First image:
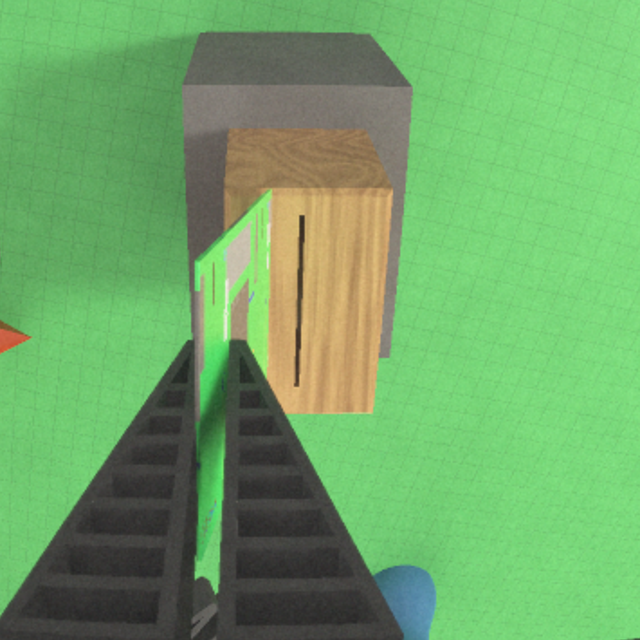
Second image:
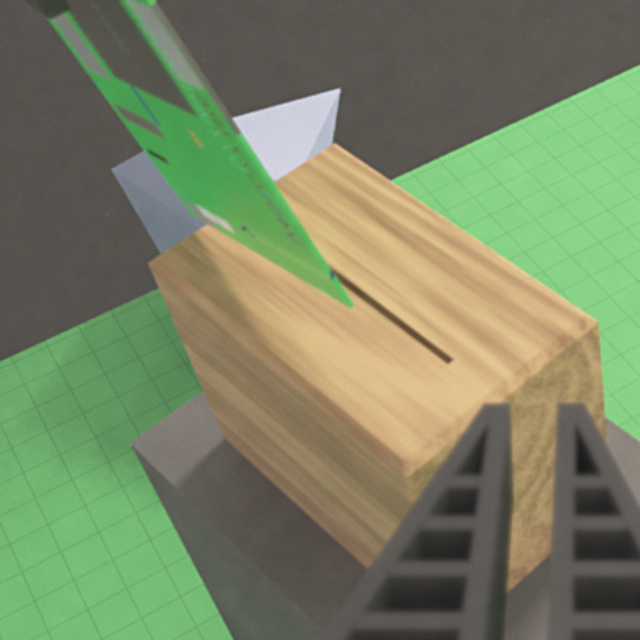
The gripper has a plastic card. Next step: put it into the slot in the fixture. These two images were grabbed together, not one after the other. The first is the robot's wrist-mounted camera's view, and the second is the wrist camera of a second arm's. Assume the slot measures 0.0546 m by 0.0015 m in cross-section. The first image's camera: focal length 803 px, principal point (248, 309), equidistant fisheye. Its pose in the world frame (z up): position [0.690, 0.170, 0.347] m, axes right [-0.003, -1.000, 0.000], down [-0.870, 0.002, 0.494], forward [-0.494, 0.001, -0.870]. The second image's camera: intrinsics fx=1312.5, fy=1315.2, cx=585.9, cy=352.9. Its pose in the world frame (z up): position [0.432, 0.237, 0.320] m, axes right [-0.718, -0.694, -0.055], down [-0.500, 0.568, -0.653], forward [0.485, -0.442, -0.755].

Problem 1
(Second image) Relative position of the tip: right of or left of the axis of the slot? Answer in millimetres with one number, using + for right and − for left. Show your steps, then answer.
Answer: Tip at (266, 257), slot at (348, 284)
Gap along the axis ≈ 7.8 mm
Pushed straight in, it lands at (277, 288)
Its miss has a component of 69.4 px left
Scale that way ≈ 5.71 px/mm
Offset = 69.4 / 5.71 = 12.2 mm
Answer: -12.2
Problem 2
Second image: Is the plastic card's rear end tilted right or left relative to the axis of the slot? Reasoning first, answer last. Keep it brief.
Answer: Tip at (266, 257)
50 mm back along its center line: (100, 18)
If it were straight, that would be at (184, 12)
The difference has a component of 84.7 px left
At about 7.04 px/mm, that's 84.7 / 7.04 = 12.0 mm
Its rear end leans asin(12.0 / 50) = 14° that way, so its tip points right
Answer: left
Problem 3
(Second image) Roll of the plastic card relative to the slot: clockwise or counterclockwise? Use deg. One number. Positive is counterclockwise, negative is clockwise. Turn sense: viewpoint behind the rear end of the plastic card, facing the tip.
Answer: 0
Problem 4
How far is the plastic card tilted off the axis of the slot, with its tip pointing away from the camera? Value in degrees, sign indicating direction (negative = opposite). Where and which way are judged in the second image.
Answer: -8
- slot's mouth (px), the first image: (299, 306)
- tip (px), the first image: (267, 290)
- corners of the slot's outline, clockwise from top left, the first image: (299, 217), (304, 217), (299, 384), (294, 384)
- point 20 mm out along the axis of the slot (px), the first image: (303, 344)
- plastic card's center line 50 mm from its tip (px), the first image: (235, 352)
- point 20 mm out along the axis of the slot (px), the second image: (325, 201)
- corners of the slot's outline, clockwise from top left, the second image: (256, 219), (263, 215), (451, 357), (444, 362)
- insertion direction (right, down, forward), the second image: [0.05, 0.65, 0.75]
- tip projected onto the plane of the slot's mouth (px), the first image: (267, 276)
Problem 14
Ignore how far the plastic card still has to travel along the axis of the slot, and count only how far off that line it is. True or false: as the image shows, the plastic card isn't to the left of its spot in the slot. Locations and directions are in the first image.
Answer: False
